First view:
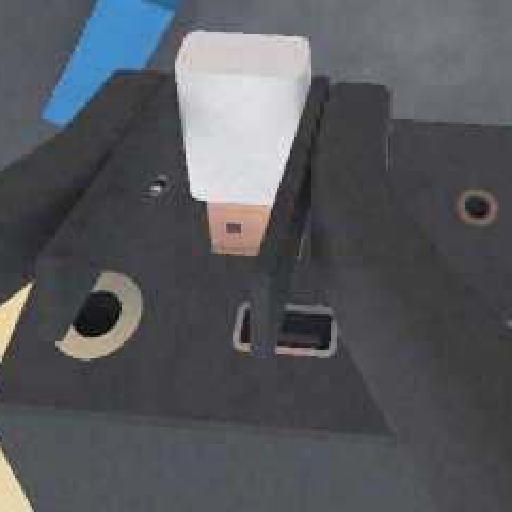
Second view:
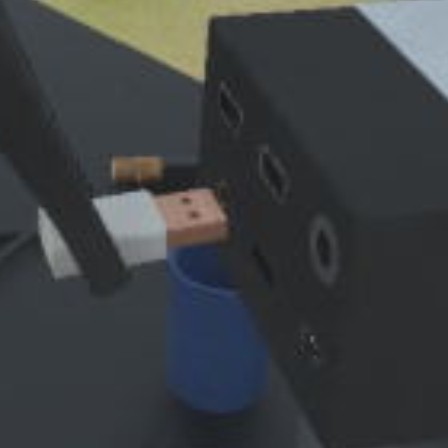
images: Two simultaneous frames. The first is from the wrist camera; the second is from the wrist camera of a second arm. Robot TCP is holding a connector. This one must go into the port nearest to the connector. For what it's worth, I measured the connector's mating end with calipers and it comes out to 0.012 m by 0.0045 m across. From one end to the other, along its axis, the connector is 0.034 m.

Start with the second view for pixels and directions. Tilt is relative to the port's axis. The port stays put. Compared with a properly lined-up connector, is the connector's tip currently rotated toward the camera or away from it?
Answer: The tip is rotated 3° toward the camera.
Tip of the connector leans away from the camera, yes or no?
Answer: No
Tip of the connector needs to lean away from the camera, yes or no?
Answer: Yes
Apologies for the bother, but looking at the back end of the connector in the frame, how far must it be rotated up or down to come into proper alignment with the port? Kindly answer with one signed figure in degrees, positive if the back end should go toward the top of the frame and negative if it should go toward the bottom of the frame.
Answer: +4°
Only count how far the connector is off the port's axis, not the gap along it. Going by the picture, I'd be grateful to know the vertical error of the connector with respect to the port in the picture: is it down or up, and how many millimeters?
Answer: Down, 6.5 mm
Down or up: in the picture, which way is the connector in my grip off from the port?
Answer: down
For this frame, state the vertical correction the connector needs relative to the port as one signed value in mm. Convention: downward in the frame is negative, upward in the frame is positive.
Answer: +6.5 mm
